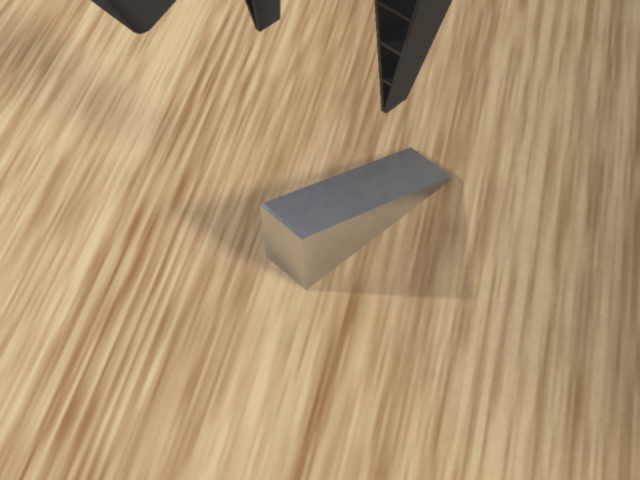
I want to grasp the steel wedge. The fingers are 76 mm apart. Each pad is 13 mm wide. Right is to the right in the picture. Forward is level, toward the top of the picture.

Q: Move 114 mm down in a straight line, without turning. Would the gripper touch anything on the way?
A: Yes
